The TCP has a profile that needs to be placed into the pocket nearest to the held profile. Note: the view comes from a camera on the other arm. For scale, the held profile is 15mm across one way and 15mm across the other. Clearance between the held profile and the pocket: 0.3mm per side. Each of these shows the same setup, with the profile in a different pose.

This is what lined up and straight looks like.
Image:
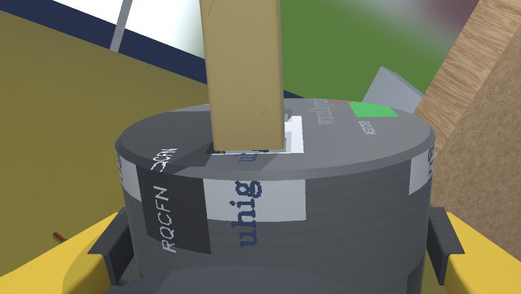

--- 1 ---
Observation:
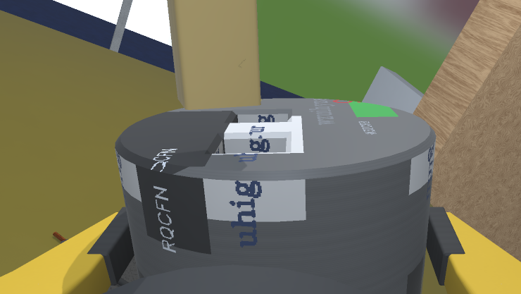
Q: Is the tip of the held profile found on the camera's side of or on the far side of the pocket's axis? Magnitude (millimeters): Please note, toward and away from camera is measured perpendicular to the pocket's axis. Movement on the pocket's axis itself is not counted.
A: camera's side, 4 mm

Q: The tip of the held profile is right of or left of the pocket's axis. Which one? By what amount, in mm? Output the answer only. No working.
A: left, 7 mm

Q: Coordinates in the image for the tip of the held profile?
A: (218, 101)

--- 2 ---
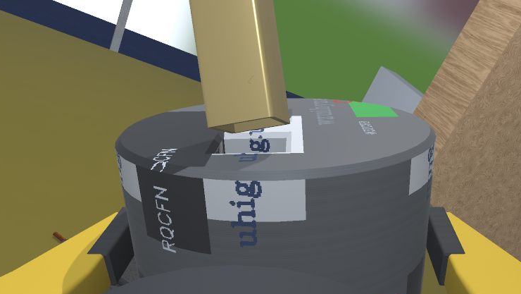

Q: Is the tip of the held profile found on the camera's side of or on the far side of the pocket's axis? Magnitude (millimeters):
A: 0 mm

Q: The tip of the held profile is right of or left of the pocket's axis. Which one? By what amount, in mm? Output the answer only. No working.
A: 0 mm

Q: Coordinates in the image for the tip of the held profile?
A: (251, 125)

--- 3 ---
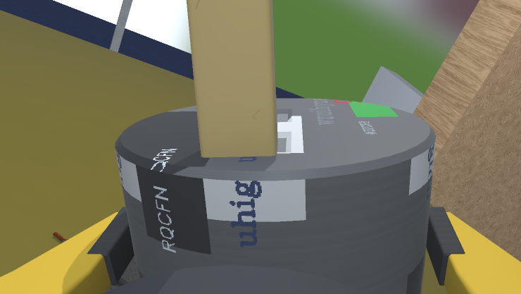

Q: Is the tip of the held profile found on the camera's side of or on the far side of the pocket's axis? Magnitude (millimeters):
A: camera's side, 8 mm

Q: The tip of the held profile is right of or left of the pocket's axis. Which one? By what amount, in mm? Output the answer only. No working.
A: left, 2 mm

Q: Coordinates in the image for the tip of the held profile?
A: (242, 148)

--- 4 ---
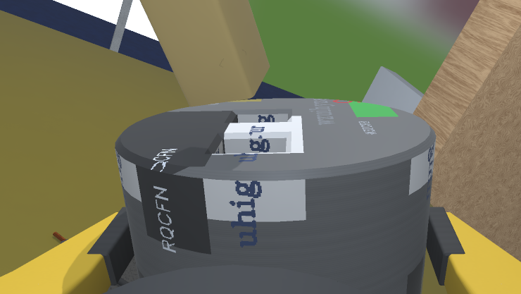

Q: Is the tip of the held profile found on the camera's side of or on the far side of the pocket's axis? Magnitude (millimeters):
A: far side, 1 mm

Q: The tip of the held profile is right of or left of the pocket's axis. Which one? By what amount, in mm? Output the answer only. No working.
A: left, 4 mm

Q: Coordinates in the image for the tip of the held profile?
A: (230, 85)
